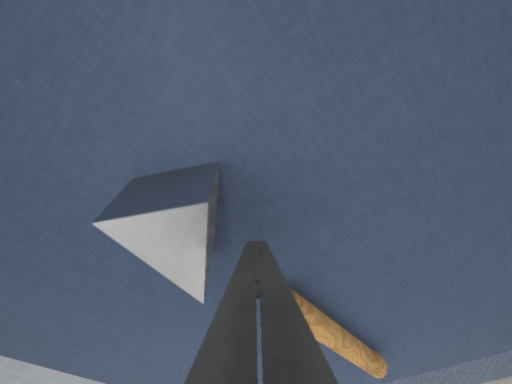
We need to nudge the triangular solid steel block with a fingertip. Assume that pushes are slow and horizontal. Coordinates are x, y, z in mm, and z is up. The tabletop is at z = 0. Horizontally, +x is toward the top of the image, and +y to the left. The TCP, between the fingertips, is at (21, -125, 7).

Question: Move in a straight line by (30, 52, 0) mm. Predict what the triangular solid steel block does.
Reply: It slides, and turns clockwise by about 60° (seen from above).
